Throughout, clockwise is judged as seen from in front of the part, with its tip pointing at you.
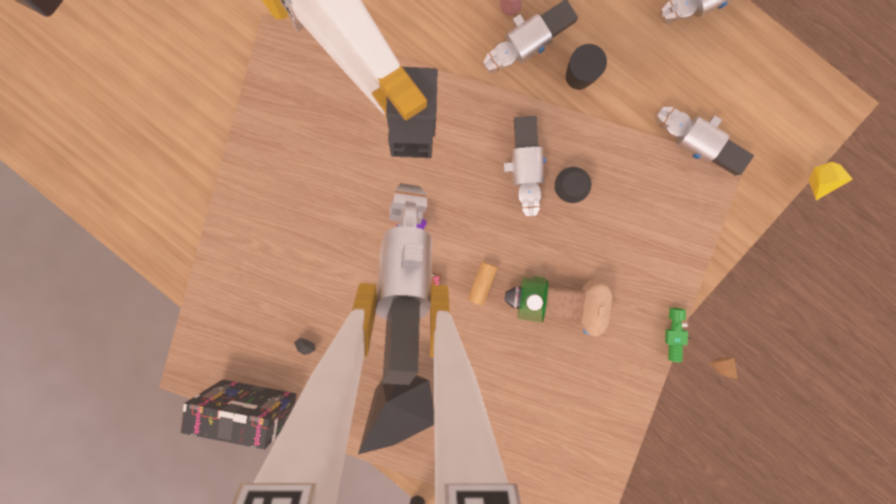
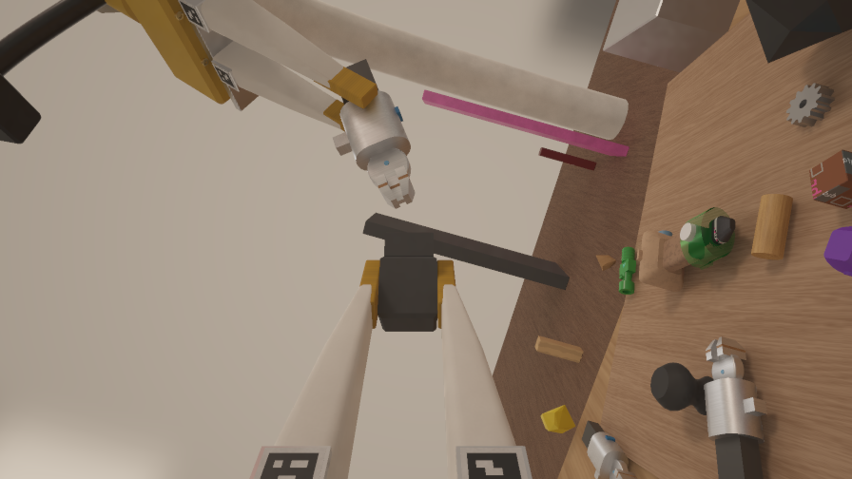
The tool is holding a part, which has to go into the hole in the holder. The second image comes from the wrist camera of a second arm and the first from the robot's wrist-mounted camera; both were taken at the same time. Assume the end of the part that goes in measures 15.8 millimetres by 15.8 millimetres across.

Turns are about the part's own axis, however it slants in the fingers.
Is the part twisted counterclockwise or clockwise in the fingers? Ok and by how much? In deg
11 degrees counterclockwise
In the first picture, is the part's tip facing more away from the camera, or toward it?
Away
